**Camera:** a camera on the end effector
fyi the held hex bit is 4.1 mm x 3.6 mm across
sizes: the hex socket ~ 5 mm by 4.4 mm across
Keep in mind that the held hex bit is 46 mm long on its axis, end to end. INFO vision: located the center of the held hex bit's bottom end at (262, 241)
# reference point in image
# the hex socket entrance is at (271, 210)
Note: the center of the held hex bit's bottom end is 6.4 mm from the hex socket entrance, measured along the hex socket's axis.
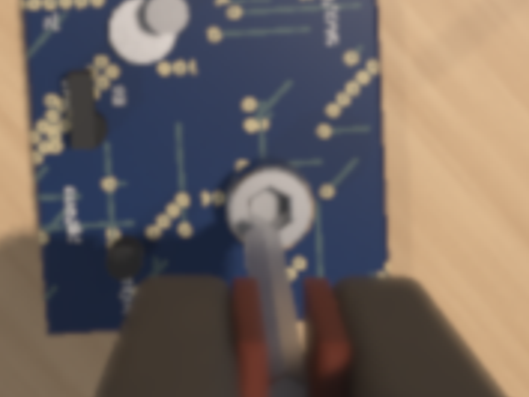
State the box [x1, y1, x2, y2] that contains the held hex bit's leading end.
[245, 223, 279, 259]
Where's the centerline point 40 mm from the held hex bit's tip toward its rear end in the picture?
(281, 373)
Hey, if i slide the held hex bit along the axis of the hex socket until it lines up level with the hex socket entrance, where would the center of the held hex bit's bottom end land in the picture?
(260, 226)
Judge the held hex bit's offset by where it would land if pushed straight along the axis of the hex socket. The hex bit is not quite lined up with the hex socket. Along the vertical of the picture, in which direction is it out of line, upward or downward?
Downward
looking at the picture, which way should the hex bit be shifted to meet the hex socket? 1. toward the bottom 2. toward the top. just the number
2
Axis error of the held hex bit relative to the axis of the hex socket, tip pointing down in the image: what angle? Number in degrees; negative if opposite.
0
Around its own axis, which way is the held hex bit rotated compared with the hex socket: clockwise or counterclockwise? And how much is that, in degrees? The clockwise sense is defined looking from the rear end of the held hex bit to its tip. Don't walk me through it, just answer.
clockwise, 3°
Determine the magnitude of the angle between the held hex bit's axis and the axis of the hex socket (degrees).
0°
